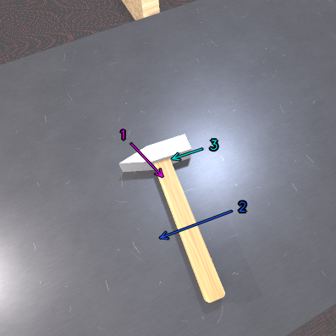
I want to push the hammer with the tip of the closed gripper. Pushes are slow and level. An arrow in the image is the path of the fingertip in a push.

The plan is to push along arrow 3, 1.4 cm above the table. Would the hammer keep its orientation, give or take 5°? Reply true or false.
true

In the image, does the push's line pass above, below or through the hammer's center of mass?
Through it

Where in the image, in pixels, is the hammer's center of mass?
(164, 161)

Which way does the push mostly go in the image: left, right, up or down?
left
